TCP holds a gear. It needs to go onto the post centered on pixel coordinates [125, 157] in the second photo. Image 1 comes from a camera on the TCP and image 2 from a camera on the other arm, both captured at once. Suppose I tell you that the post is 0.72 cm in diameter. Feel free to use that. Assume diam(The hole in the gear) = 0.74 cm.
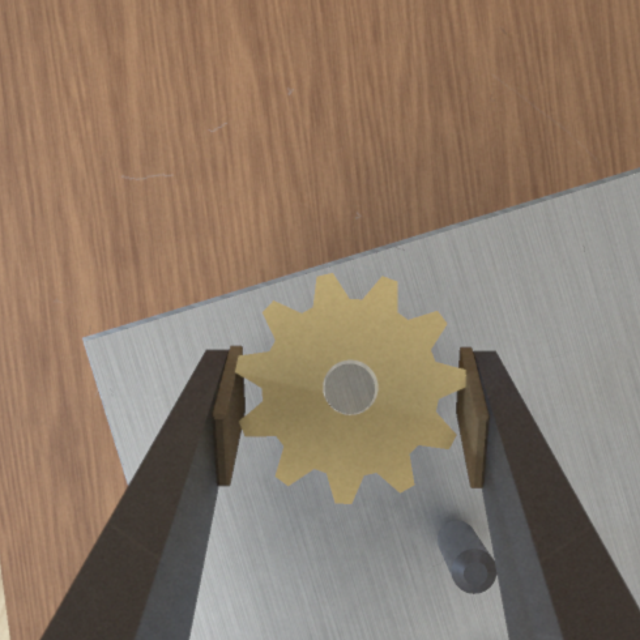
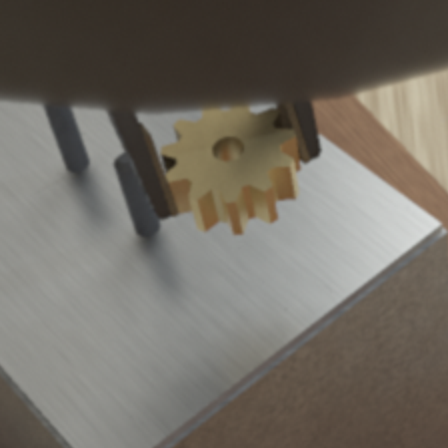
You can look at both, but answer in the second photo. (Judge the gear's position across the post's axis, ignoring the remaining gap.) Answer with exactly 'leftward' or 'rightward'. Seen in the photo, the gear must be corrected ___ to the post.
leftward
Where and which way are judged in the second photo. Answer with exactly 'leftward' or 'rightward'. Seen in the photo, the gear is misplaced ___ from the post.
rightward
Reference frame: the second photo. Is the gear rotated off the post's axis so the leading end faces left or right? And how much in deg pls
0°
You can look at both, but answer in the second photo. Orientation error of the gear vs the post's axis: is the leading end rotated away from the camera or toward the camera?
Away
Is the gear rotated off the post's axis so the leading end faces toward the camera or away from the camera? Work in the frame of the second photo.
Away
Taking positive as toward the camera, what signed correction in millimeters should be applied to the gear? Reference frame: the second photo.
-26 mm
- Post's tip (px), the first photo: [475, 573]
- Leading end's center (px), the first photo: [349, 388]
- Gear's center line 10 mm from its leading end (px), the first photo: [350, 387]
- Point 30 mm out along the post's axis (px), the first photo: [506, 630]
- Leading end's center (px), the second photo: [235, 182]
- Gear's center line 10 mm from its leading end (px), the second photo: [229, 154]
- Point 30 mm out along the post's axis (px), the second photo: [97, 68]
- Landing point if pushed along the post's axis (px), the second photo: [240, 203]
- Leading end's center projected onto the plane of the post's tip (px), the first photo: [349, 386]
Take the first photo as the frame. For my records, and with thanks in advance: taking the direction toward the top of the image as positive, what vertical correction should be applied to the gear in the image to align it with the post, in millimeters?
-29 mm
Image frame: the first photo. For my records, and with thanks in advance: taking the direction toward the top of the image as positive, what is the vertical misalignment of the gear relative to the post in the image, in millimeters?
+29 mm
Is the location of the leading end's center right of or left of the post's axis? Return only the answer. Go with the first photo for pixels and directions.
Left
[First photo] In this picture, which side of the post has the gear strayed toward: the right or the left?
It has strayed toward the left.
